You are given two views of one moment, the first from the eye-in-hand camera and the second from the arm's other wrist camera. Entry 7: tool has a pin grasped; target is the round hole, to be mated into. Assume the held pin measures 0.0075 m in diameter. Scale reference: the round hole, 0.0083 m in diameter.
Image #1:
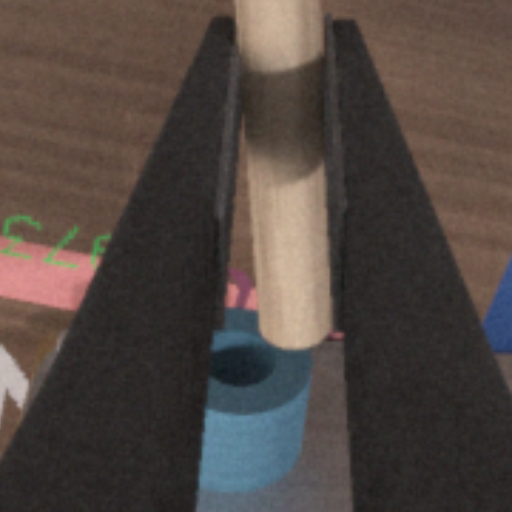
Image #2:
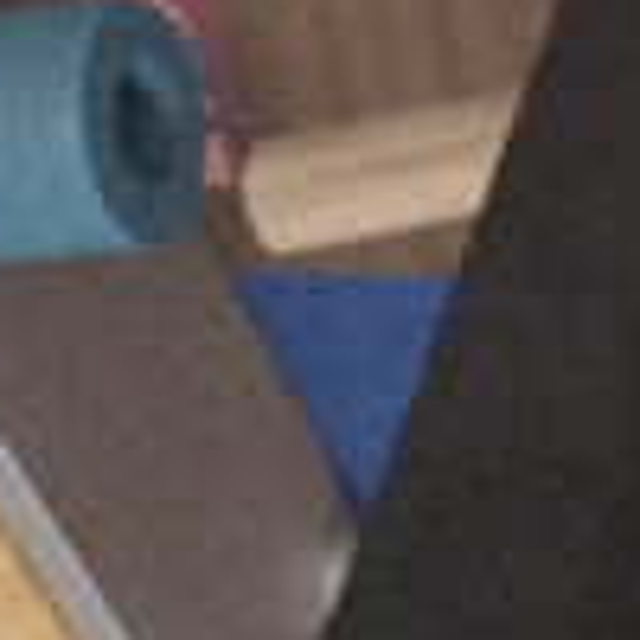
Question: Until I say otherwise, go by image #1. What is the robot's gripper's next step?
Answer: Tilt the pin's rear end 8° right, pivoting on its tip. Shift the pin 5.6 mm left and 2.1 mm away from the camera. Then guide it straight in.
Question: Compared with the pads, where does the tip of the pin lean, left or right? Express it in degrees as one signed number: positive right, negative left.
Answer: 4
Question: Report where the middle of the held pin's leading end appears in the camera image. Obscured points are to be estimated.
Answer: [295, 323]
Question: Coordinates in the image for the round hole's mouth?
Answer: [238, 358]
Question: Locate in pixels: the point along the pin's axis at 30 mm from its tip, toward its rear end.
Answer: [281, 69]
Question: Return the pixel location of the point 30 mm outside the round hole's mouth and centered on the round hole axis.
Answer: [262, 121]
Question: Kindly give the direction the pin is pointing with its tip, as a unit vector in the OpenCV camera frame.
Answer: [0.05, 0.89, 0.46]
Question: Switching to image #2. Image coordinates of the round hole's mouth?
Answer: [147, 120]
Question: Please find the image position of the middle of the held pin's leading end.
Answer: [277, 196]
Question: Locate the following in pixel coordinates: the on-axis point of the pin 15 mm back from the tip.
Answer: [486, 150]
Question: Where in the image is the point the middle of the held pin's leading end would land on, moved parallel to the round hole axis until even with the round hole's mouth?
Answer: [167, 207]
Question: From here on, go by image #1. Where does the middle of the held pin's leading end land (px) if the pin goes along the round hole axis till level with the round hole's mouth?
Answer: [288, 378]
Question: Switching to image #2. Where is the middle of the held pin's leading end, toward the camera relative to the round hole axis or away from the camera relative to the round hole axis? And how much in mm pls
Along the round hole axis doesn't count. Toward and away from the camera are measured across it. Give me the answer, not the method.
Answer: Away, 1.6 mm
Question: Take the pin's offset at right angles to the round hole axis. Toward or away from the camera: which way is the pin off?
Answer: Away from the camera
